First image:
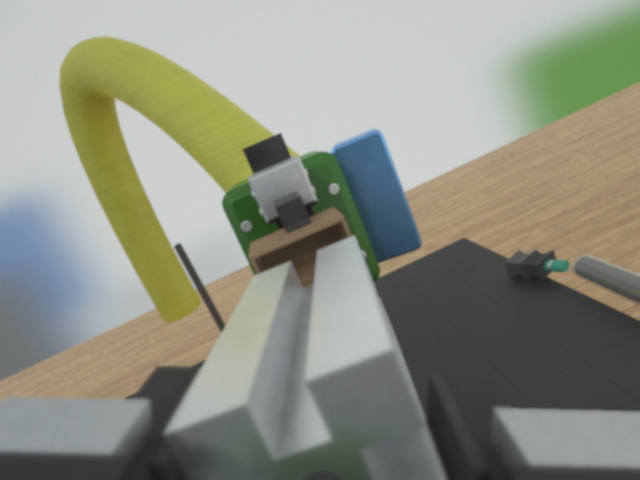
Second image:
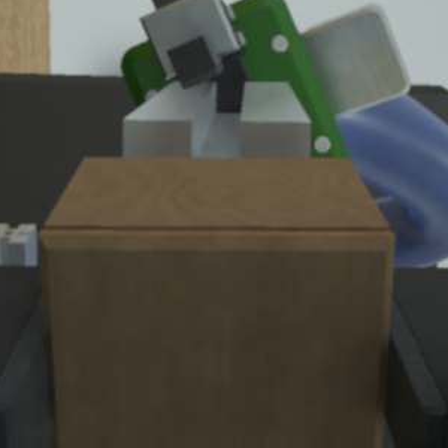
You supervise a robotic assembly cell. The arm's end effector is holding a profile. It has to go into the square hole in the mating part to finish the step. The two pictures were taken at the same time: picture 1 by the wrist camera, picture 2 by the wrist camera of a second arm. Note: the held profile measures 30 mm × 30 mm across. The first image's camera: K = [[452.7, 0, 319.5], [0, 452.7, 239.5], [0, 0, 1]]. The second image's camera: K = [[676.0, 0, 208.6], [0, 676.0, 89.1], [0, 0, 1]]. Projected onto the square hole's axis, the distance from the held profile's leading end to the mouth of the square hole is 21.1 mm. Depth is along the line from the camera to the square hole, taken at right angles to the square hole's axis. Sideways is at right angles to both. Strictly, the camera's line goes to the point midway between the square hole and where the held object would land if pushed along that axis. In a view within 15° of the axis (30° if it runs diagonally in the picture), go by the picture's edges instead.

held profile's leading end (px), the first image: (324, 303)
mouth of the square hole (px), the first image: (316, 281)
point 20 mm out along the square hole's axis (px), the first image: (323, 302)
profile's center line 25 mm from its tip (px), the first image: (324, 340)
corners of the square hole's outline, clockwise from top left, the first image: (253, 259), (341, 221), (375, 303), (291, 340)
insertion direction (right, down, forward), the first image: [-0.12, -0.20, 0.97]
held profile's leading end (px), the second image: (215, 212)
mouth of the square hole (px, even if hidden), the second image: (216, 277)
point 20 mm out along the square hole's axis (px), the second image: (216, 215)
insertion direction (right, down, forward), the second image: [-0.01, 0.22, -0.98]
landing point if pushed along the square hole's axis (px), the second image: (215, 276)
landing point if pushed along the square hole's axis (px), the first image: (316, 282)
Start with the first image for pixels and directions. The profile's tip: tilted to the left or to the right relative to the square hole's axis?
right
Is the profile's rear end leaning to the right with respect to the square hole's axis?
no
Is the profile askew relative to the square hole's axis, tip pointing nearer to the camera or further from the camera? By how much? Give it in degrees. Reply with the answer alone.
further, 2.7 degrees
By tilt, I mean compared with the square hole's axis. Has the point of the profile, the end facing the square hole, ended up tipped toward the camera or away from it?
Away from it
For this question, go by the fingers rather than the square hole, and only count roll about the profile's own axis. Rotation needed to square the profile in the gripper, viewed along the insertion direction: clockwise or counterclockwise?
Clockwise
